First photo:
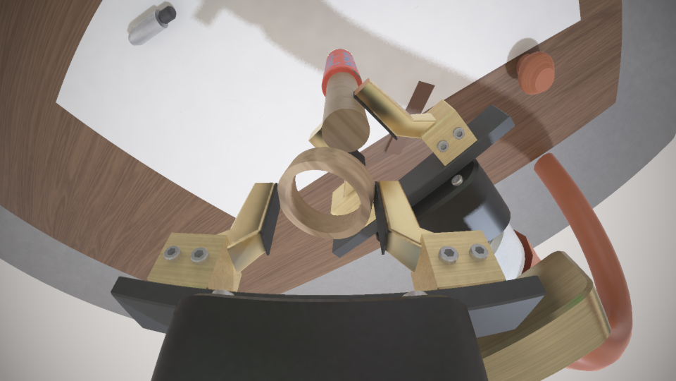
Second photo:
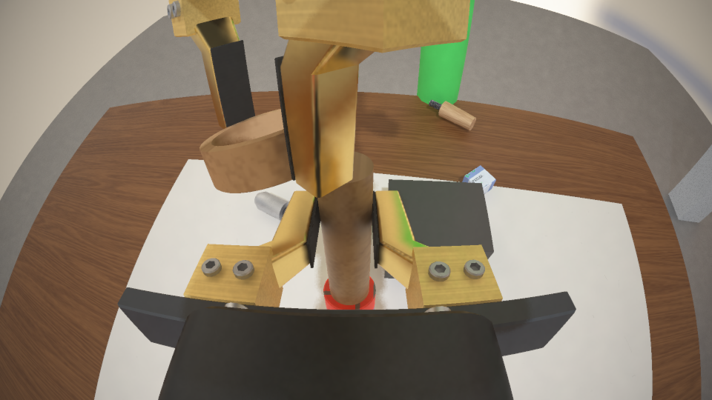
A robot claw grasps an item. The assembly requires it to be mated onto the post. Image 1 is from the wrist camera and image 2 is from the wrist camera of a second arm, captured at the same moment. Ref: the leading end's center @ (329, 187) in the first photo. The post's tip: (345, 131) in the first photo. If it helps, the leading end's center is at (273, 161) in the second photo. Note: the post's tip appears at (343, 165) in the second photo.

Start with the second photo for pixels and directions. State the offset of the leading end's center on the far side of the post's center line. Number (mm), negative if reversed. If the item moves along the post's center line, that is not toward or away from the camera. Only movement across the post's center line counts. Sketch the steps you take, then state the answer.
The second photo: leading end at (273, 161), post at (343, 165)
The first photo: leading end at (329, 187), post at (345, 131)
Let g be the gap along the axis, d the offset away from the second photo's camera, and s the offset to the right in the second photo
s ≈ -18.0 mm
In the second photo it looks 2.0 mm out along the axis: 0.84 g + 0.54 d + 0.07 s = 2.0
In the first photo it looks 18.7 mm out along the axis: 0.4 g - 0.56 d - 0.72 s = 18.7
Solving: g = 7.2 mm, d = -5.1 mm
Answer: -5.1

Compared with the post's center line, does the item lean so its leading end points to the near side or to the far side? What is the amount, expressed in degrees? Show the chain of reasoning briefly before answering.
Leading end at (273, 161)
10 mm back along its center line: (261, 122)
If it were straight, that would be at (266, 124)
The difference has a component of 3.6 px to the far side
At about 1.8 px/mm, that's 3.6 / 1.8 = 2.0 mm
Its rear end leans asin(2.0 / 10) = 12° that way, so its leading end points to the near side
Answer: 12 degrees to the near side

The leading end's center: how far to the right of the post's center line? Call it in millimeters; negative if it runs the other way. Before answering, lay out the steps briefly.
Leading end at (273, 161), post at (343, 165)
Gap along the axis ≈ 7.2 mm
Pushed straight on, it lands at (278, 184)
Its miss has a component of 67.5 px left
Scale that way ≈ 3.76 px/mm
Offset = 67.5 / 3.76 = 18.0 mm
Answer: -18.0

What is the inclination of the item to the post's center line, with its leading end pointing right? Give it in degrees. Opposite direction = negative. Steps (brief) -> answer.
Leading end at (273, 161)
10 mm back along its center line: (261, 122)
If it were straight, that would be at (266, 124)
The difference has a component of 5.9 px left
At about 4.26 px/mm, that's 5.9 / 4.26 = 1.4 mm
Its rear end leans asin(1.4 / 10) = 8° that way, so its leading end points right
Answer: 8
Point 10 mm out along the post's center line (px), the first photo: (346, 144)
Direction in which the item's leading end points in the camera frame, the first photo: [0.23, -0.57, 0.79]
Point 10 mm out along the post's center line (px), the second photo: (342, 133)
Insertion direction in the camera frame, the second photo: [0.01, 0.77, 0.64]
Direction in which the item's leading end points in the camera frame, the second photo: [0.18, 0.85, 0.49]
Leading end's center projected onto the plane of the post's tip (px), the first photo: (330, 175)

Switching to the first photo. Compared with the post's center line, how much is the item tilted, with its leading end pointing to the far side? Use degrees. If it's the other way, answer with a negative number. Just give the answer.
0
